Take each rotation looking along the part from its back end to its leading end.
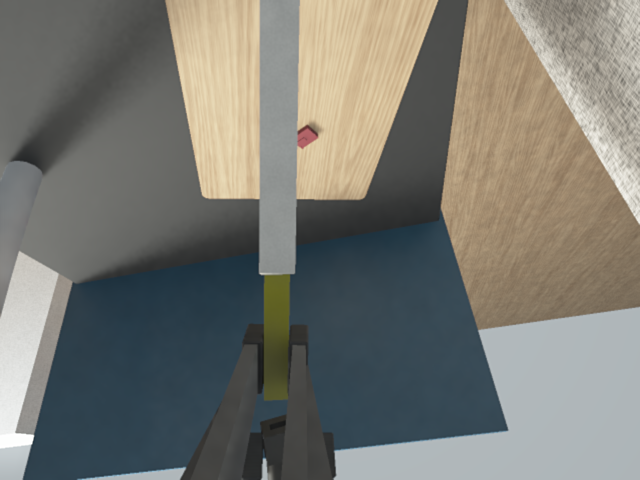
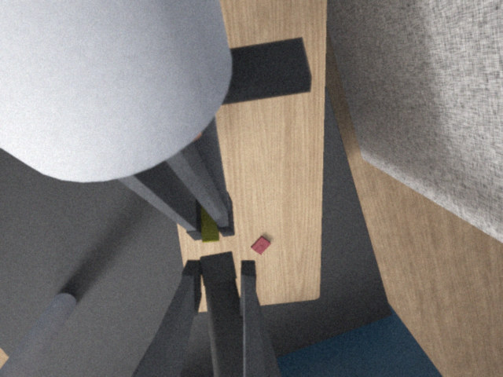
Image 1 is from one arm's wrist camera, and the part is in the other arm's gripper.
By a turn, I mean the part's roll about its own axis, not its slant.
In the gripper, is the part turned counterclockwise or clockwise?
clockwise
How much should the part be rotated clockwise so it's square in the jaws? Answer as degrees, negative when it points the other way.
-9
